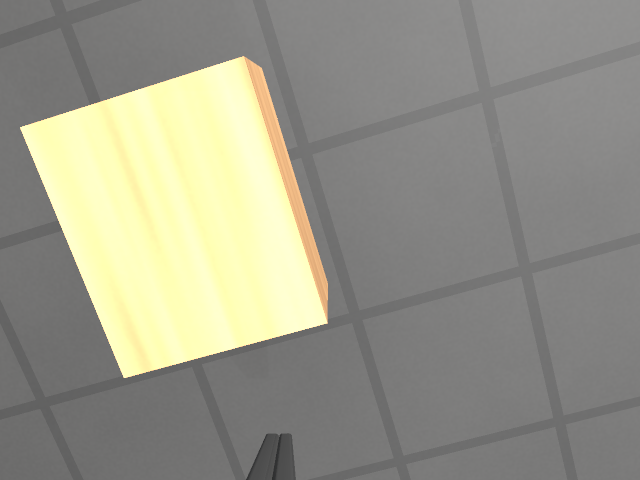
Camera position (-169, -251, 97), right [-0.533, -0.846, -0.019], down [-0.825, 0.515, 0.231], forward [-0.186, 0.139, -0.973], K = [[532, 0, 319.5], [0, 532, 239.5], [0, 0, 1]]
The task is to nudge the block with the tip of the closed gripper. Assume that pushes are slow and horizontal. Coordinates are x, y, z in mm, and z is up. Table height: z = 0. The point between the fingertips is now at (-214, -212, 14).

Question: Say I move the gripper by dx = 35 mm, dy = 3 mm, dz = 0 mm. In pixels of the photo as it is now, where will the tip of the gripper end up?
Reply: (153, 304)

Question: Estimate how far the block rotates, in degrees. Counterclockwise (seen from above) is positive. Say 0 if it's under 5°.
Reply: -21
